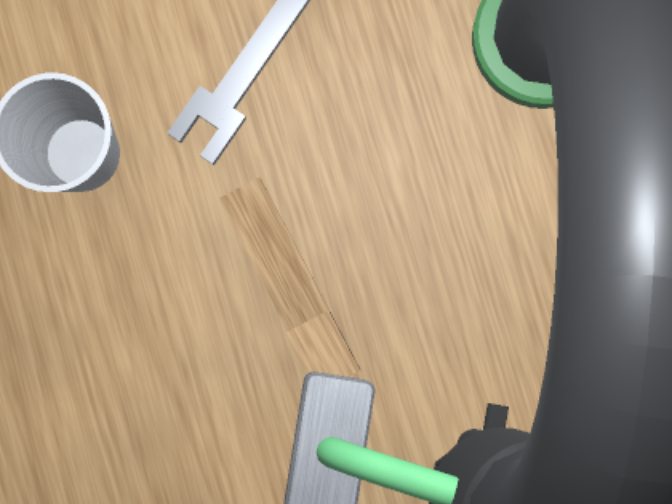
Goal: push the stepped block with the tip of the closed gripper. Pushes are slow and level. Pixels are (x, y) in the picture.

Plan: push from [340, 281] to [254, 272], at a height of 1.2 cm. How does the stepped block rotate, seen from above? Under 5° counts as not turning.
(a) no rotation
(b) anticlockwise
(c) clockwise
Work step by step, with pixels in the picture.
In the picture, it goes mostly left.
The center of mass is at [302, 309].
The push's line passes above the center of mass.
Pushing left, above the center of mass, turns it counterclockwise.
Answer: b
